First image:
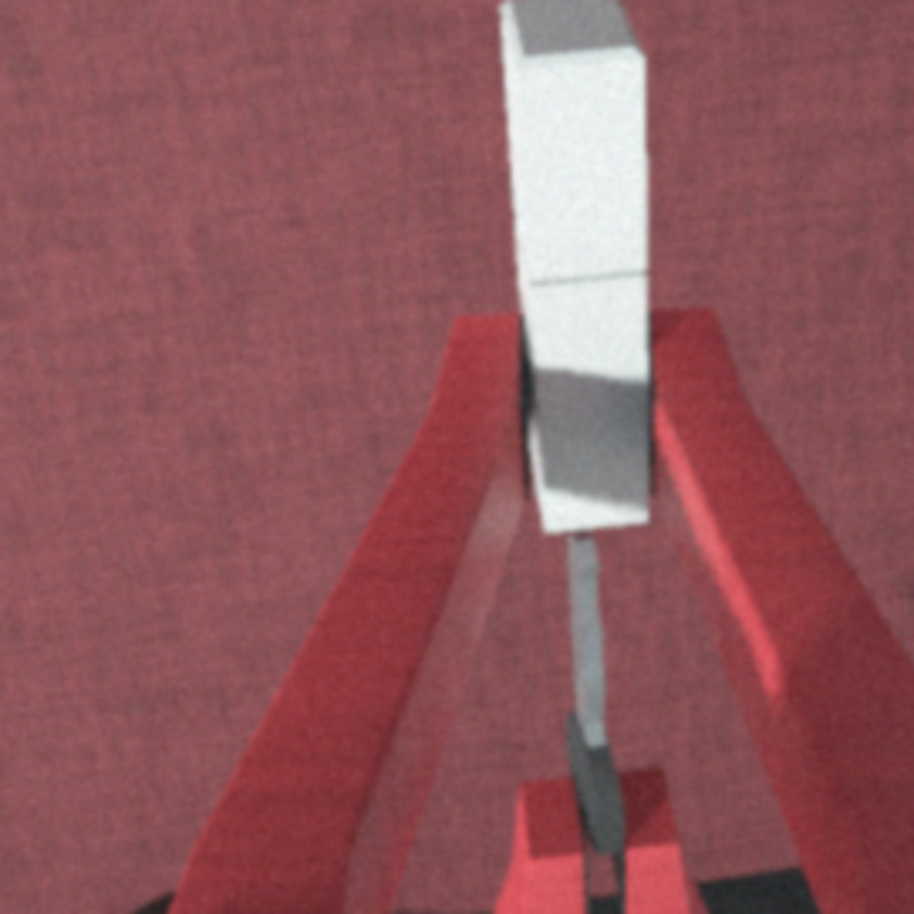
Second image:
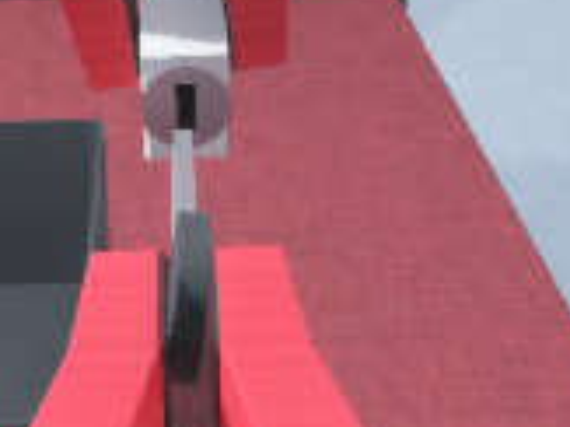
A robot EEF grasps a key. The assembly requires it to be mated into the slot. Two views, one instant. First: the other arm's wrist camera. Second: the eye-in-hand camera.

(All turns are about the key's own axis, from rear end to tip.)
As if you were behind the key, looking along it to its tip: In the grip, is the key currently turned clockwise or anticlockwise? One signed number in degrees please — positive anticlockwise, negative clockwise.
-7

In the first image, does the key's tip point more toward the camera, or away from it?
toward
